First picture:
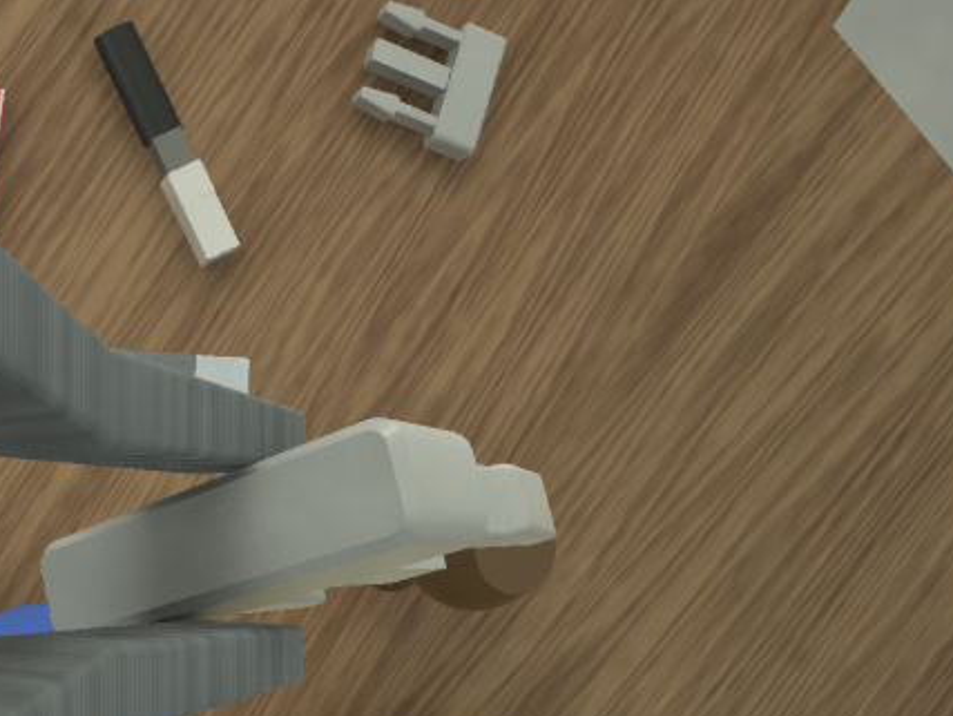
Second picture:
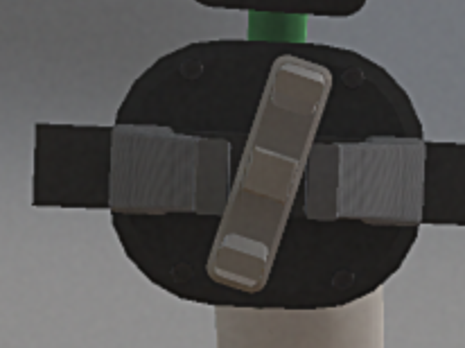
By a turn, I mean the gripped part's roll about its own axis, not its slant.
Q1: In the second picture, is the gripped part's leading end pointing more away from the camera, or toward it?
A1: Toward
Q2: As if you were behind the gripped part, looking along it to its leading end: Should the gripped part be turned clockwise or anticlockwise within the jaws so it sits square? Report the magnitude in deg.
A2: 15.7 deg clockwise
